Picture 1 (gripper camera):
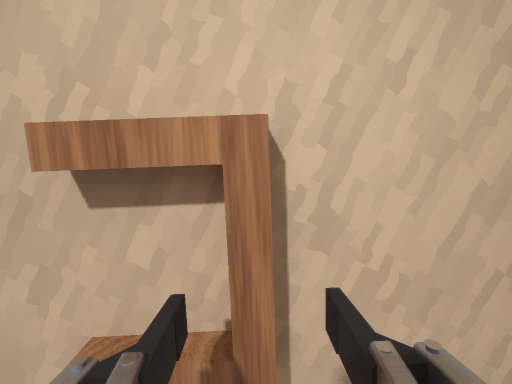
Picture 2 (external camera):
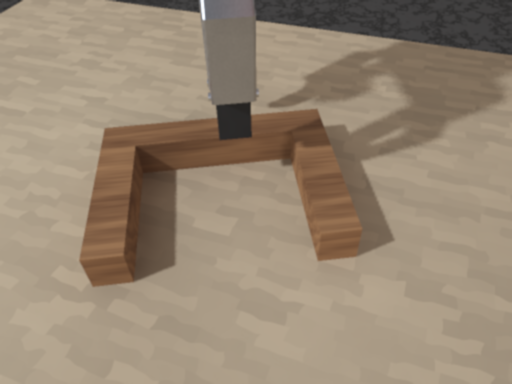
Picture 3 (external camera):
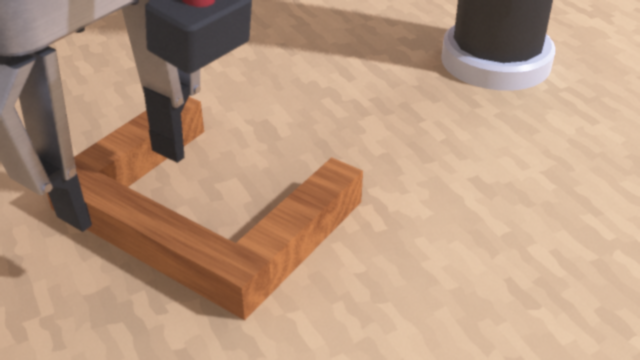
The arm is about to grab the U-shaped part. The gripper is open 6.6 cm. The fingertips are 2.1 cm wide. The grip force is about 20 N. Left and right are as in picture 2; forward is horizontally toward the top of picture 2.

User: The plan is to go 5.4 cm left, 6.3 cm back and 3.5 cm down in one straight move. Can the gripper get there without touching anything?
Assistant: No
